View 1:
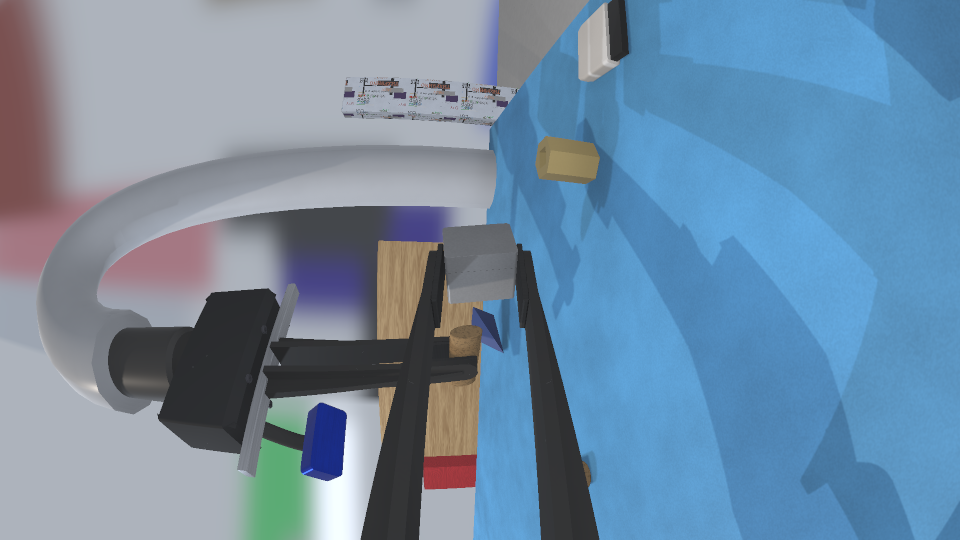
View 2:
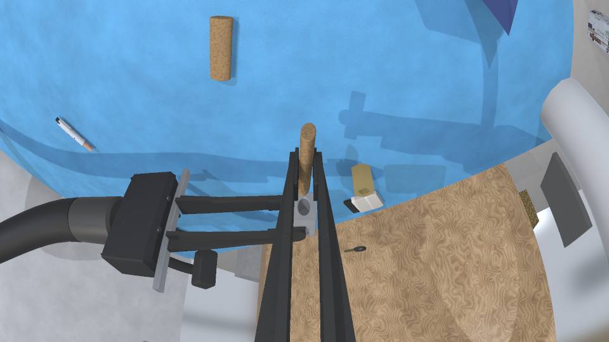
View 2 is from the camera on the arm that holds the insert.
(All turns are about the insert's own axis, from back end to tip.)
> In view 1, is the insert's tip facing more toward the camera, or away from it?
toward
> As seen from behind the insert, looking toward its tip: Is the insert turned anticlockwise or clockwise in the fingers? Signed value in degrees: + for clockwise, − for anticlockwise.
+7
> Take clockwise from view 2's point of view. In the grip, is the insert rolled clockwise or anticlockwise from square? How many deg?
clockwise, 7 degrees
